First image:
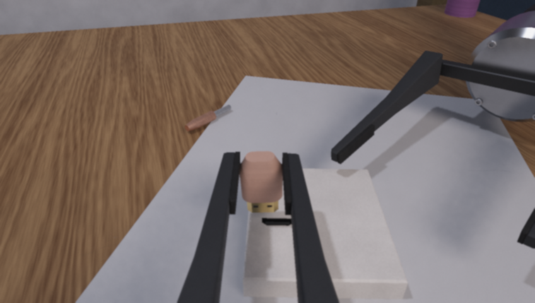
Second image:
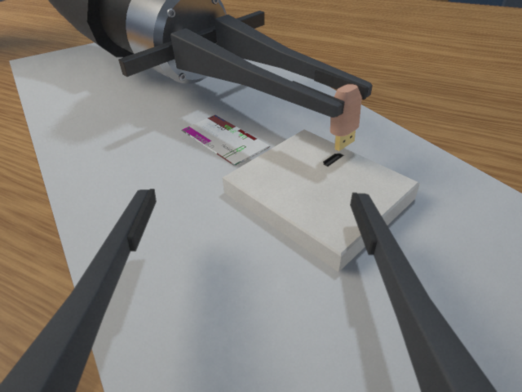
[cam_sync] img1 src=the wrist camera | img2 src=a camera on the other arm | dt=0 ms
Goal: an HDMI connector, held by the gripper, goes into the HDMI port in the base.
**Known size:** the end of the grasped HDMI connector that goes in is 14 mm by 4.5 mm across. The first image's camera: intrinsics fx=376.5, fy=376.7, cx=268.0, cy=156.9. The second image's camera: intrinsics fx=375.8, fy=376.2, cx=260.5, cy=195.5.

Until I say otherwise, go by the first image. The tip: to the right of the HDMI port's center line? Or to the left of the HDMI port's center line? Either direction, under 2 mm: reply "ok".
left
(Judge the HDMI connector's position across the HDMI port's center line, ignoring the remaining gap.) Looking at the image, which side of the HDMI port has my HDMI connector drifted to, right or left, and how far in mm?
Left, 6.7 mm
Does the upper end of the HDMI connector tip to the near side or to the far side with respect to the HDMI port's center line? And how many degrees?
near side, 5.3°
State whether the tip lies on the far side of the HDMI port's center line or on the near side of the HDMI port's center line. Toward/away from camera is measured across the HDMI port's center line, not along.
far side
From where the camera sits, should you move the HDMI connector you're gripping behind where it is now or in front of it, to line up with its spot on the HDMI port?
In front
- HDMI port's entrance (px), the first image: (277, 221)
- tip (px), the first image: (263, 209)
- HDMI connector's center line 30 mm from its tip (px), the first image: (260, 157)
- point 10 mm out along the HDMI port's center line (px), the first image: (278, 205)
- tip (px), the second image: (343, 145)
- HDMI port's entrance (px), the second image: (332, 159)
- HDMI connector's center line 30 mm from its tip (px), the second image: (347, 89)
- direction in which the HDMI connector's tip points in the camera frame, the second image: [0.07, 0.81, 0.58]
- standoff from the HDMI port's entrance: 6.3 mm
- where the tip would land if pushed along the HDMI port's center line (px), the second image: (342, 154)
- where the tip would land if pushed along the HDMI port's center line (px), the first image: (263, 219)
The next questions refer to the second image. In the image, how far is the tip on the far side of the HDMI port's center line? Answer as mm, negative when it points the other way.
4.8
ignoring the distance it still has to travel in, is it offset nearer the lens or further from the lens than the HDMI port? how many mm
further from the lens, 4.8 mm
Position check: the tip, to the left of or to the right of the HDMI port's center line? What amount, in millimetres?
right, 4.8 mm
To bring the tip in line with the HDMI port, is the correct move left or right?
left
